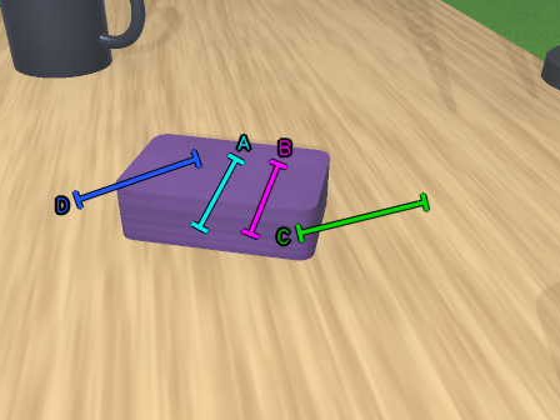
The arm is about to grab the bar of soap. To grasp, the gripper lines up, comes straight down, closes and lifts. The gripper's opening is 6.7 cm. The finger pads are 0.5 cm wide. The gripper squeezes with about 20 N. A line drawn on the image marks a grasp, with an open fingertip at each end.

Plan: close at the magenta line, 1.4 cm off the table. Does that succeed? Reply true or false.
true
